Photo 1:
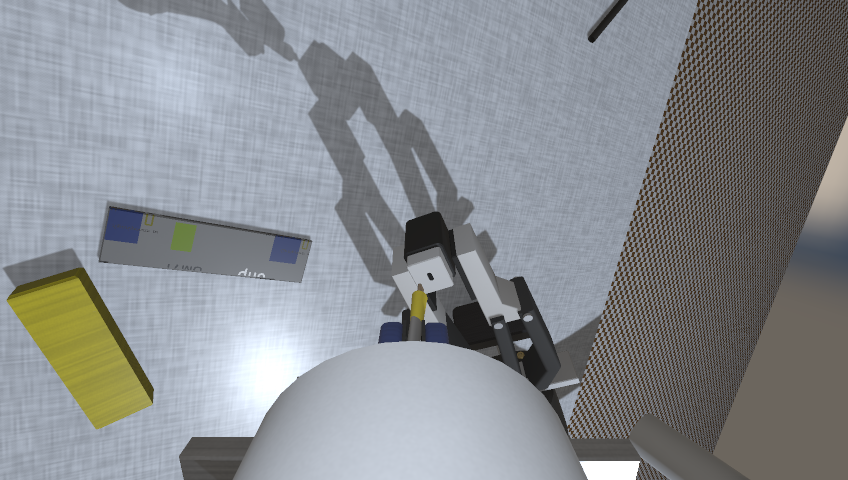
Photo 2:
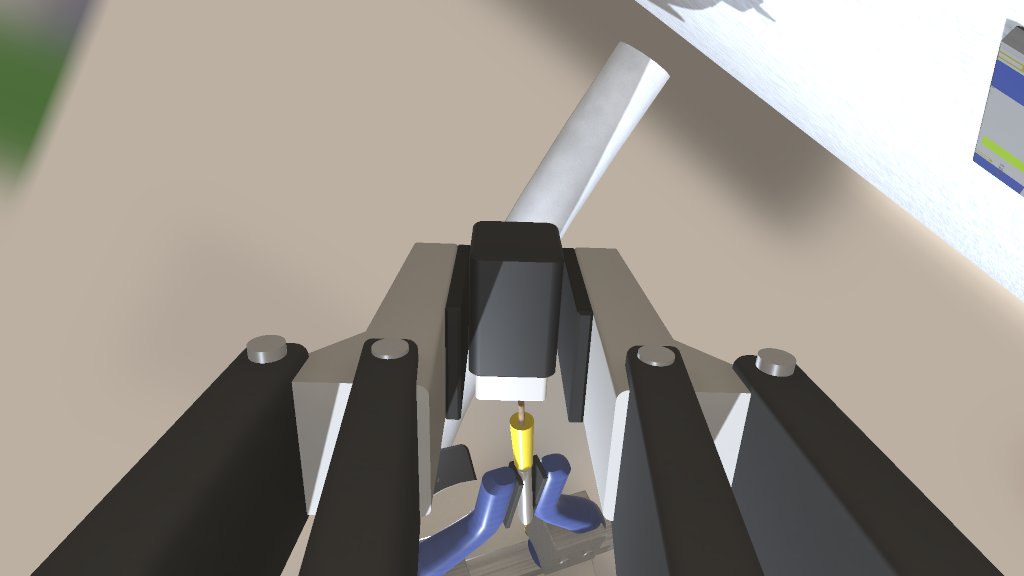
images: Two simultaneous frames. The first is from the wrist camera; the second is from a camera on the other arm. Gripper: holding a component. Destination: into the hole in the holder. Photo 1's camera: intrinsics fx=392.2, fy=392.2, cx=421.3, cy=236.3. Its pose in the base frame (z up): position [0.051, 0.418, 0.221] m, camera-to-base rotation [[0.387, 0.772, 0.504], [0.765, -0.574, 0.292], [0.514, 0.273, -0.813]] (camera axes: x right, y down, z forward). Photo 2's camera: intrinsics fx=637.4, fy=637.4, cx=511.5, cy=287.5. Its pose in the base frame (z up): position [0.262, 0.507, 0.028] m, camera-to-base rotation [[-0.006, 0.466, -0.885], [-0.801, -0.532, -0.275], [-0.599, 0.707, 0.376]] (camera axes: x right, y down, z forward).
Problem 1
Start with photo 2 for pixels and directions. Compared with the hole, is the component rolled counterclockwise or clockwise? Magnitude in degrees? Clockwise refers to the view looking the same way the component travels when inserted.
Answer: Clockwise, 1°
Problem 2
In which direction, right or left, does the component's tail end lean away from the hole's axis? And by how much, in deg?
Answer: Right, 4°
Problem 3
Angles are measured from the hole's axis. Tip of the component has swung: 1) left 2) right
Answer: 1
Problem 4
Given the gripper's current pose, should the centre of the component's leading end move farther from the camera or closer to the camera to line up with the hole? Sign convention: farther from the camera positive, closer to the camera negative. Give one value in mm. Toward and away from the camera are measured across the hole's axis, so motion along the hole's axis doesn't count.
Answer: -3.7
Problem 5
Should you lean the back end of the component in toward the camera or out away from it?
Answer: toward
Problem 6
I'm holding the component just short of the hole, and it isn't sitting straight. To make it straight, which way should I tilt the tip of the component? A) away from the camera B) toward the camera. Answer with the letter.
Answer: A
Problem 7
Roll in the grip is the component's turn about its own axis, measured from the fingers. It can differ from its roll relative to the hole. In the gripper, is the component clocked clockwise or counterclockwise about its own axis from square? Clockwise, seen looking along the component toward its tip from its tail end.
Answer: Counterclockwise
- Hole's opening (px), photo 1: x=430, y=276
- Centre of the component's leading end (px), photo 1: x=421, y=286
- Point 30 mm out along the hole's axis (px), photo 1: x=431, y=332
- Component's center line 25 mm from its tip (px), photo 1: x=414, y=336
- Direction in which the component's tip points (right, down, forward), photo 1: [0.09, -0.57, 0.82]
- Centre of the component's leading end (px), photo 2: x=521, y=401
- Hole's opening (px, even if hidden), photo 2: x=510, y=378
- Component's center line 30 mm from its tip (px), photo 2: x=525, y=495
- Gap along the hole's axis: 8.8 mm
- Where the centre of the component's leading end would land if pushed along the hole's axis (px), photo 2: x=522, y=369
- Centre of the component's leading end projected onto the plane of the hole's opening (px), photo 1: x=421, y=272
